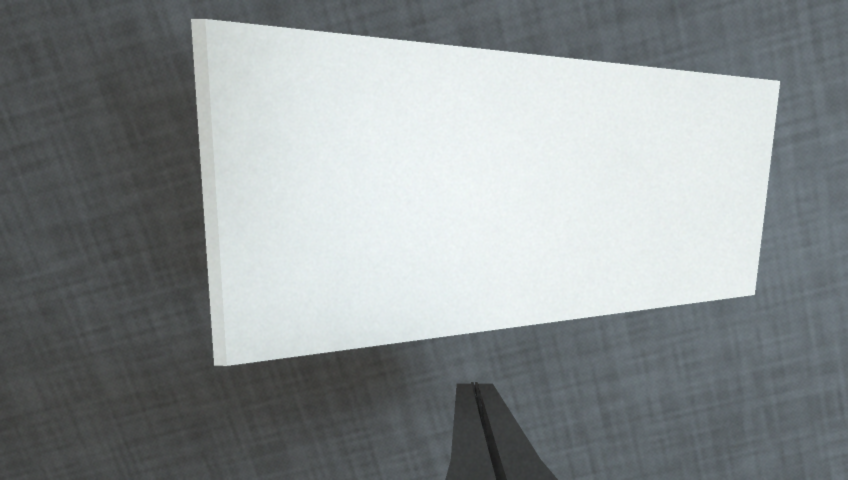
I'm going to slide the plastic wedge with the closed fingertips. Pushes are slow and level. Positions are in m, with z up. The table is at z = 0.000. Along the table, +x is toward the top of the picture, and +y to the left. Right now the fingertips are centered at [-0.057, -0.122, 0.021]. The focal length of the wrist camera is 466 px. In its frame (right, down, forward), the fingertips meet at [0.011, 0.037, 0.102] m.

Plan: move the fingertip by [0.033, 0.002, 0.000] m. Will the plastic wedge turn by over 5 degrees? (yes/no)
no

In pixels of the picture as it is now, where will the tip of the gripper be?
[467, 260]
